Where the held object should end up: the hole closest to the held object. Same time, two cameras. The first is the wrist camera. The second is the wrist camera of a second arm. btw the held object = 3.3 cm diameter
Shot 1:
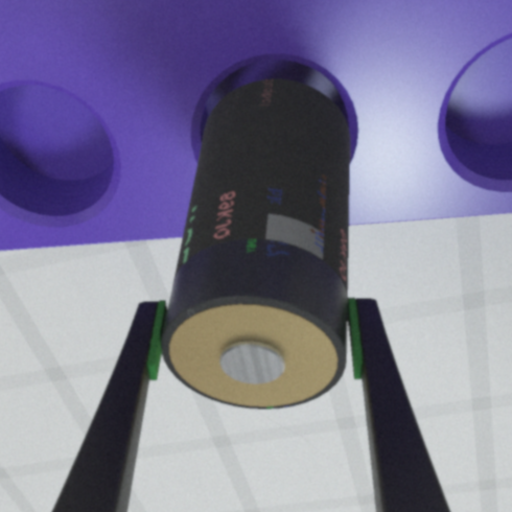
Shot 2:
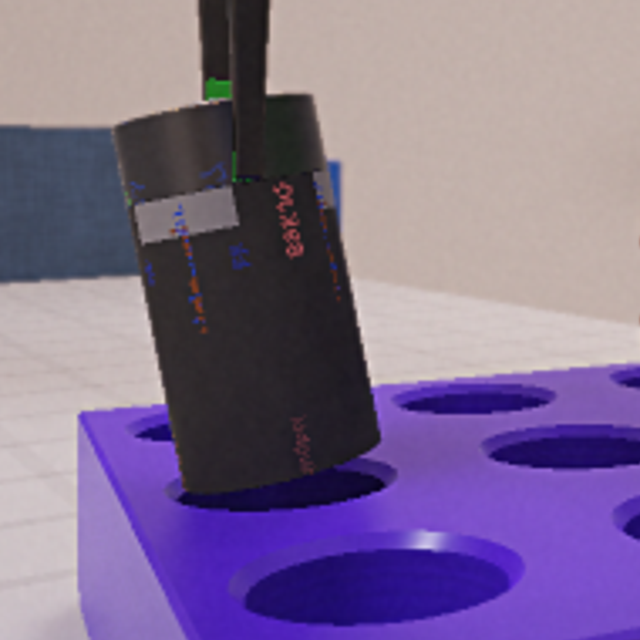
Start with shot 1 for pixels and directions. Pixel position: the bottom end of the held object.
x=276, y=143
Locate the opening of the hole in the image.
x=273, y=138
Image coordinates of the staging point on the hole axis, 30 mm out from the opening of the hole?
x=273, y=208
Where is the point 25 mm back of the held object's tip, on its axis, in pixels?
x=268, y=220
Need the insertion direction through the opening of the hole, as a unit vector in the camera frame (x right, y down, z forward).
[0.06, -0.68, 0.73]
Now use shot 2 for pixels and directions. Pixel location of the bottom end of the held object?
x=284, y=463
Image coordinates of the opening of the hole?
x=283, y=480
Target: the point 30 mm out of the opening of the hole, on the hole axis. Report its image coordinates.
x=282, y=304
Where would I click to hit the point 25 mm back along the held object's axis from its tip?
x=256, y=319
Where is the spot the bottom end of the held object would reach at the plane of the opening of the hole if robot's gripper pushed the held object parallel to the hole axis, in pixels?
x=284, y=481
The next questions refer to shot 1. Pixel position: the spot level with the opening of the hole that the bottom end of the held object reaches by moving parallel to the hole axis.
x=276, y=137
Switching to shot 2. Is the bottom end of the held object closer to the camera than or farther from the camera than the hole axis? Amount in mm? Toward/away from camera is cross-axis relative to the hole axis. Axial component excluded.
0.6 mm closer
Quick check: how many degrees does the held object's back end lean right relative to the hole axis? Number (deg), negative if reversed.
-10
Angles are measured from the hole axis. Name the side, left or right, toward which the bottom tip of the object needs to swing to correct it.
left
